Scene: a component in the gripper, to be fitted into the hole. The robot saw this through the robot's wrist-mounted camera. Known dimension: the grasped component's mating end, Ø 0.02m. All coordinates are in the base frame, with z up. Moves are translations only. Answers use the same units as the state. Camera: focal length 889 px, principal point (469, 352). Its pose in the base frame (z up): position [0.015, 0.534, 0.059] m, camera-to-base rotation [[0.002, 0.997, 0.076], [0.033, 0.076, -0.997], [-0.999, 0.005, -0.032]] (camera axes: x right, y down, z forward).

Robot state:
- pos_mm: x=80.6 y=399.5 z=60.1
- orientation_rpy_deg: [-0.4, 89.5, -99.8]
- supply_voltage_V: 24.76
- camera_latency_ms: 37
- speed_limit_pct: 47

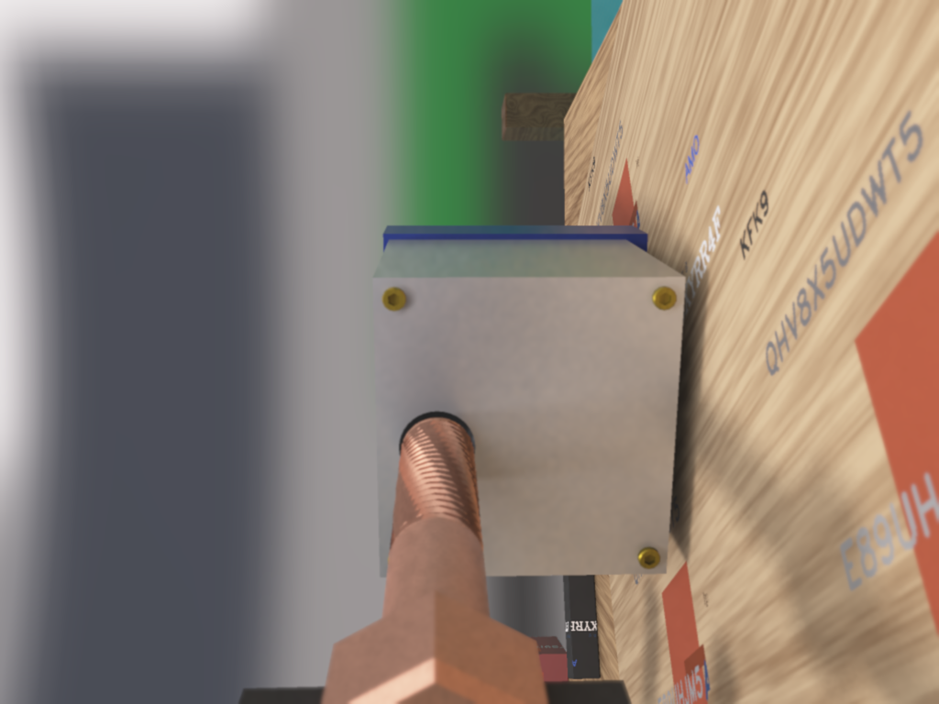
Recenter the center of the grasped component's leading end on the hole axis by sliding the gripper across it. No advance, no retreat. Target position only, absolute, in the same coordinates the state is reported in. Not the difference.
x=80.3 y=399.6 z=60.1

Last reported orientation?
[-0.4, 89.5, -99.8]

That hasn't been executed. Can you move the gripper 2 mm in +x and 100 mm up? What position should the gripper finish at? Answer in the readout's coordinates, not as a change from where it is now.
x=82.6 y=399.5 z=160.1
